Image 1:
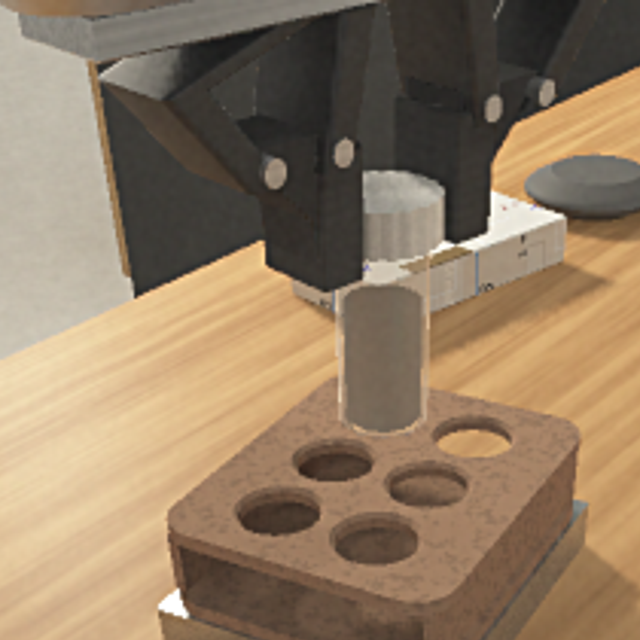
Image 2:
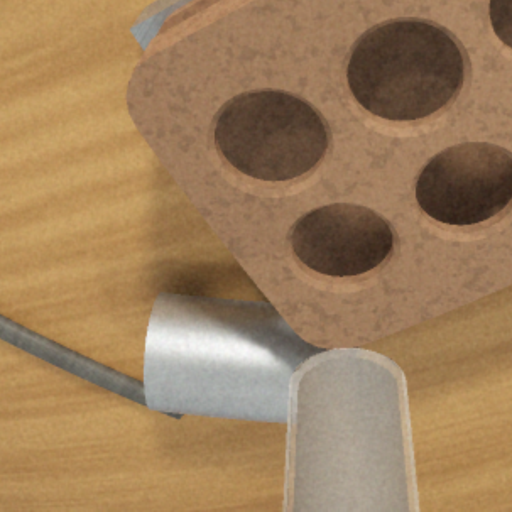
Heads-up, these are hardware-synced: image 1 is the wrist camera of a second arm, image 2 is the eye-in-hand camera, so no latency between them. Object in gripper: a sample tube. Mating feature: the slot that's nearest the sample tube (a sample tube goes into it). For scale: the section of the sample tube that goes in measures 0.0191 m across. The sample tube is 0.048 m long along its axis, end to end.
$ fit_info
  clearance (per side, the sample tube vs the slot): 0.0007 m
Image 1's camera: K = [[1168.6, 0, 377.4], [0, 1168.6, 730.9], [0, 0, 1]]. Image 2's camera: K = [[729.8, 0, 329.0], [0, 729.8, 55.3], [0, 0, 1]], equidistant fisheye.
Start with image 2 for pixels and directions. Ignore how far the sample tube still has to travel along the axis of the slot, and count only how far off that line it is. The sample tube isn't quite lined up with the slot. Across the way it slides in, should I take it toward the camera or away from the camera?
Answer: toward

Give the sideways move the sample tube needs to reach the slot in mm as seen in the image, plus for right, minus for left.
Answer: -0.6 mm
